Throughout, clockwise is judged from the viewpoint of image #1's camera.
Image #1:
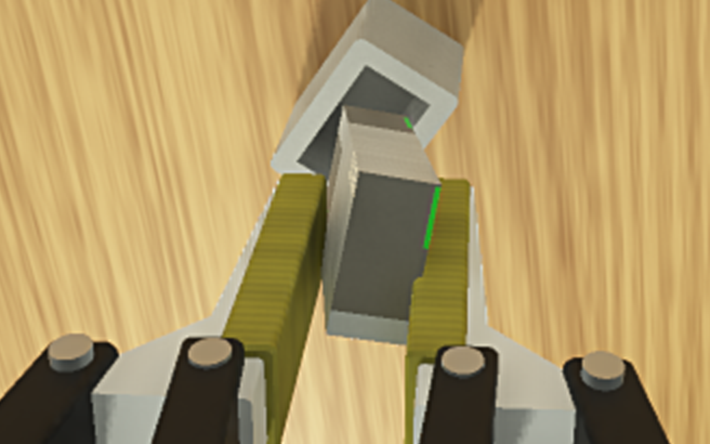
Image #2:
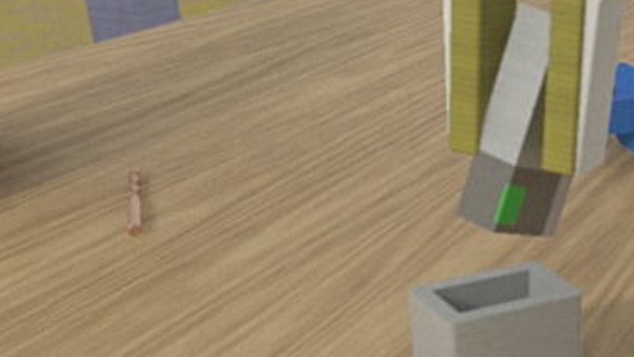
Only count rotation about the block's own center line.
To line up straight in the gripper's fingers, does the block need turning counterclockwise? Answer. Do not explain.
yes
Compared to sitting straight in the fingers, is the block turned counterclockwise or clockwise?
clockwise
